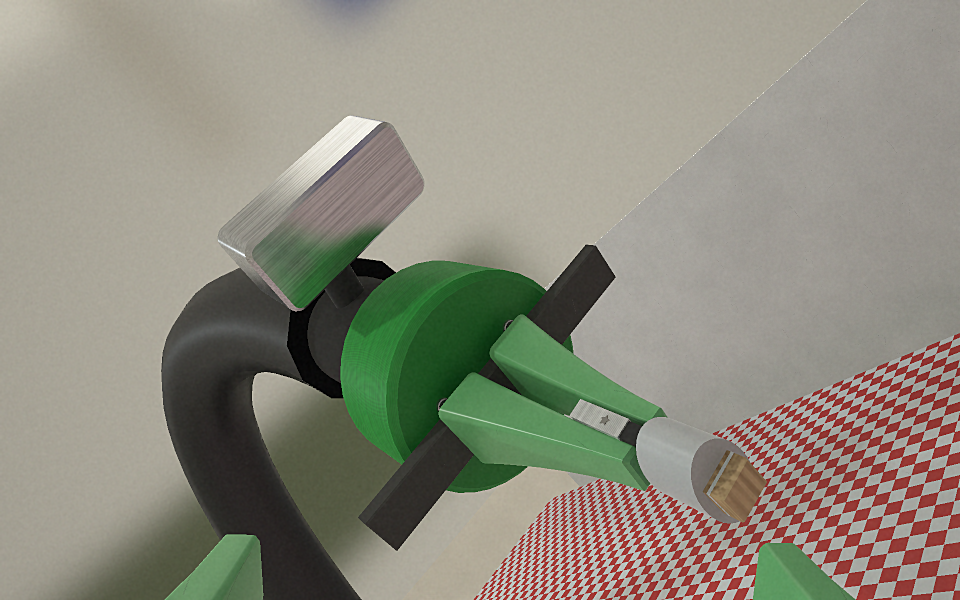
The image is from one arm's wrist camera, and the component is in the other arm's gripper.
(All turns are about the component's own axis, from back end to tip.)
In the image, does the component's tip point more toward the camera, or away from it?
toward

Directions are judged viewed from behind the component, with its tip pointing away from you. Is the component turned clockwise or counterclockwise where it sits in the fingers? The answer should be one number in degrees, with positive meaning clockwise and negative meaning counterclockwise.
7
